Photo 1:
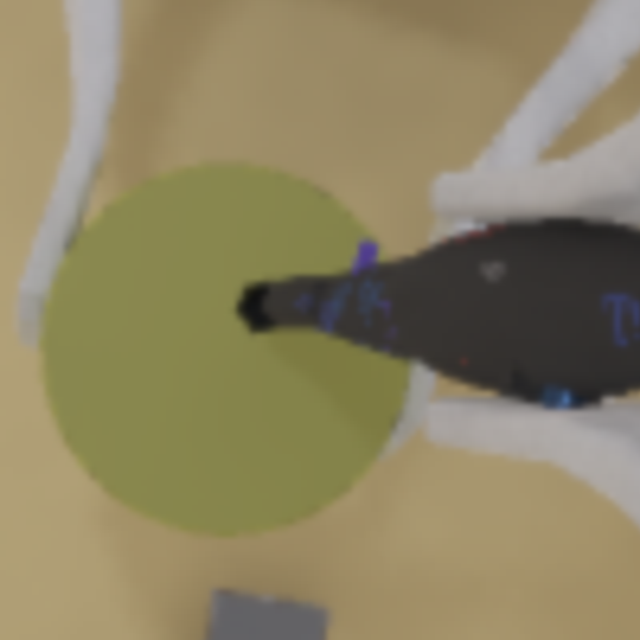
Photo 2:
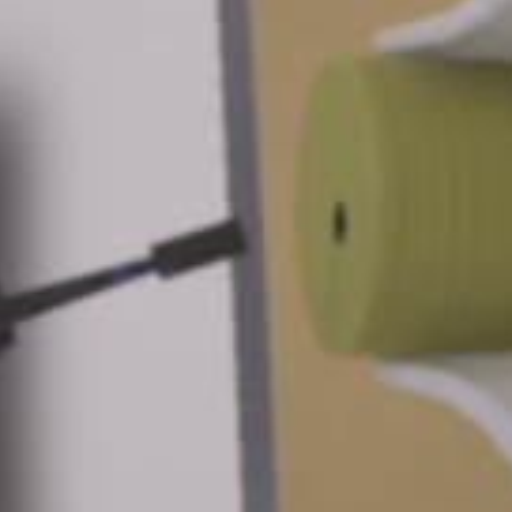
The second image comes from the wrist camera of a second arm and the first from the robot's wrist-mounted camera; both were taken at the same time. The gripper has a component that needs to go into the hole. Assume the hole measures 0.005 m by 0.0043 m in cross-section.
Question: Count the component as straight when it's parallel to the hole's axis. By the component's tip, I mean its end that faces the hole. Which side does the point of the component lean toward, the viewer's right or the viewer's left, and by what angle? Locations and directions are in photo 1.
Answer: The viewer's left, 17.4°
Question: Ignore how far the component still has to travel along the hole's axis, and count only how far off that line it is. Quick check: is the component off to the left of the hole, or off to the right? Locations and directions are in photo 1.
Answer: It's off to the right.
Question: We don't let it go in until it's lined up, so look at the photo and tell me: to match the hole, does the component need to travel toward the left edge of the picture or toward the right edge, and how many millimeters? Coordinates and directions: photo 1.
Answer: Toward the left edge, 1 mm
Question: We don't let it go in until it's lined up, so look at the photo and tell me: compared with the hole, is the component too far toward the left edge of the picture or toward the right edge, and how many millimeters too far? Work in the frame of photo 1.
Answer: Toward the right edge, 1 mm
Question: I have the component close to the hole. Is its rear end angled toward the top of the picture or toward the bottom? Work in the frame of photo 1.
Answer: Bottom
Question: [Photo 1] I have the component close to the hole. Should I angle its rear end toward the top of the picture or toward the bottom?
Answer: Top
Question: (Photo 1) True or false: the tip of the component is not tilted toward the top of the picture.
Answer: False
